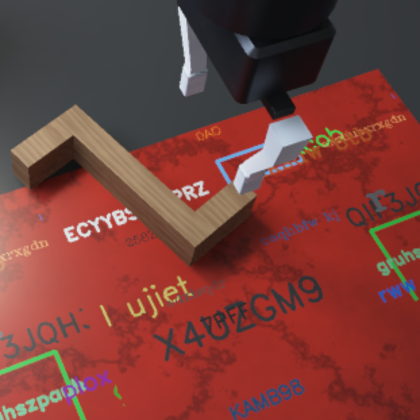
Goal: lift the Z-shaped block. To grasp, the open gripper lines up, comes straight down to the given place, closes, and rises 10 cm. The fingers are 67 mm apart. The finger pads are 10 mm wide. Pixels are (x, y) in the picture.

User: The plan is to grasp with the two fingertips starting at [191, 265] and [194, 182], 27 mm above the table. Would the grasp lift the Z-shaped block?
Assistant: Yes
